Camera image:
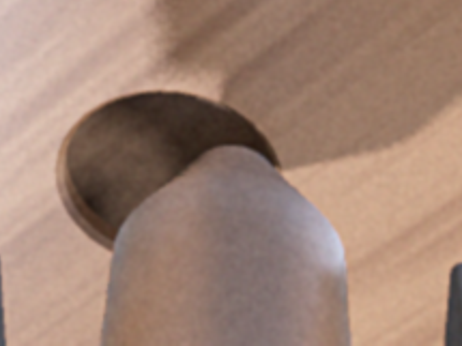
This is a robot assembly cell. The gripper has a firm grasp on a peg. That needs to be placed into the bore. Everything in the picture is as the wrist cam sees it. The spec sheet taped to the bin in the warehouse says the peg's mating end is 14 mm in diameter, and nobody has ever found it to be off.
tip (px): (231, 182)
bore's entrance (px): (168, 181)
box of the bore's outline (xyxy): [62, 95, 275, 262]
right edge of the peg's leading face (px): (275, 186)
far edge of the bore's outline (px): (160, 262)
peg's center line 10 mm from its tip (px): (227, 288)
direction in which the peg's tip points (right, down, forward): [0.04, -0.42, 0.91]
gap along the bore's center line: 2.2 mm
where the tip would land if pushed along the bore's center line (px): (233, 159)
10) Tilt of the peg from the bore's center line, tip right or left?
left
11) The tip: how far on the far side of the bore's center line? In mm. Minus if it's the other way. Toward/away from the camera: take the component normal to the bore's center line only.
-2.5
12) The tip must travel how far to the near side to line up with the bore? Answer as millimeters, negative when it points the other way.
-2.5
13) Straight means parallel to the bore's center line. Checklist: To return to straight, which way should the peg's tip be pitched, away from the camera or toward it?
The tip should be pitched 3.4° toward the camera.
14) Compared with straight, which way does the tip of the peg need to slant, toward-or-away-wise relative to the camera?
Toward the camera
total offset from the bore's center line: 4.8 mm
